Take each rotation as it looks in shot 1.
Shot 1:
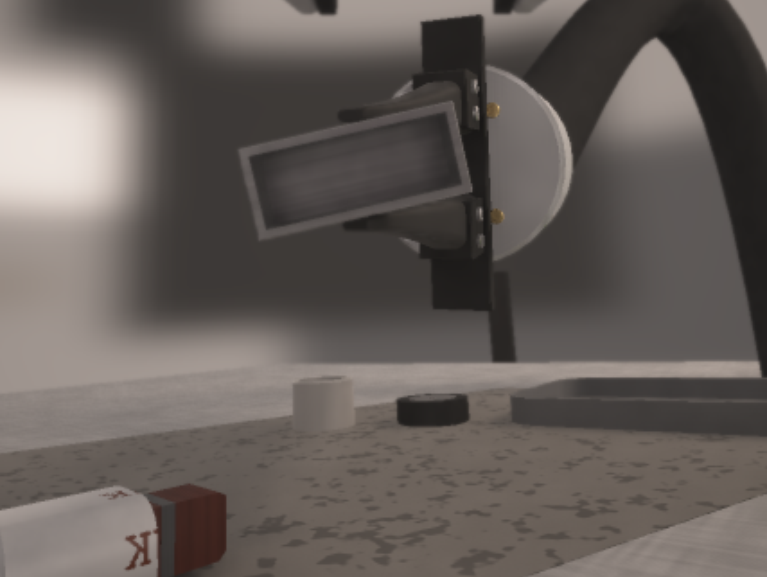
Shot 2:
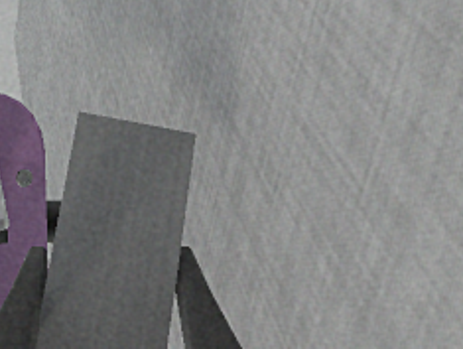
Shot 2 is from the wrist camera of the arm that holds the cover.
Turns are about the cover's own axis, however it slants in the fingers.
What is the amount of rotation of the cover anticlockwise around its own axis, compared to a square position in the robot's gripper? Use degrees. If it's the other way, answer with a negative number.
10
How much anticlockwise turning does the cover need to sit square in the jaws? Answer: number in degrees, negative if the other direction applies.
-10
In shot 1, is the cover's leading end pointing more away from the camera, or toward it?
Toward
